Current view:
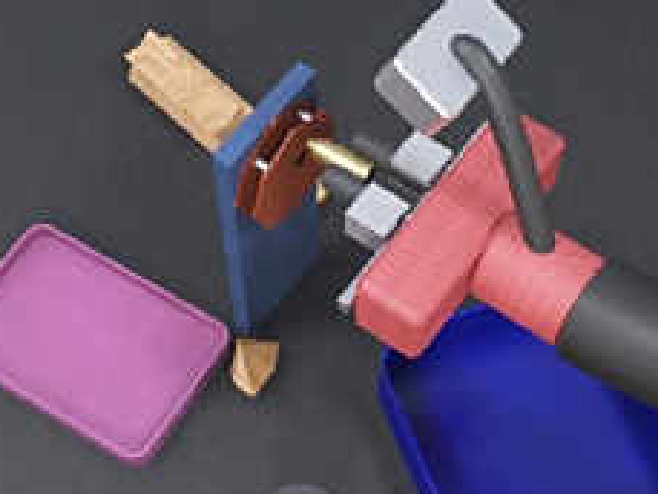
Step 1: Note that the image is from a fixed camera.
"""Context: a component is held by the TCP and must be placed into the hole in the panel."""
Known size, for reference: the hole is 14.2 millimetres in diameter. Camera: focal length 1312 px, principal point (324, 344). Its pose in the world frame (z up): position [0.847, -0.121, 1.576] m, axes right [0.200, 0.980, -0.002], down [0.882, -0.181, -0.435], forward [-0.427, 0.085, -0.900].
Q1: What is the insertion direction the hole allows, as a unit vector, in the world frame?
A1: [-0.74, -0.67, 0.00]

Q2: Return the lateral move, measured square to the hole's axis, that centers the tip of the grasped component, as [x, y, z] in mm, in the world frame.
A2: [-0.2, 0.2, -15.1]

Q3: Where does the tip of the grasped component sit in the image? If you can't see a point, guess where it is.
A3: (309, 143)

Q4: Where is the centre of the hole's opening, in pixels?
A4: (304, 156)

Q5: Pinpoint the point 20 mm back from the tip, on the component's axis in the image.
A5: (342, 161)

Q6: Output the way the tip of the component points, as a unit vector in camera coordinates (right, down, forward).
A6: [-0.83, -0.49, 0.27]

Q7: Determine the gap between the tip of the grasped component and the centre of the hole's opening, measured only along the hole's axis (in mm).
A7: 3.6

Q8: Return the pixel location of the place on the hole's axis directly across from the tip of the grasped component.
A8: (310, 160)

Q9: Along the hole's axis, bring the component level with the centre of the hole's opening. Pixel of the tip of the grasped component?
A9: (303, 140)
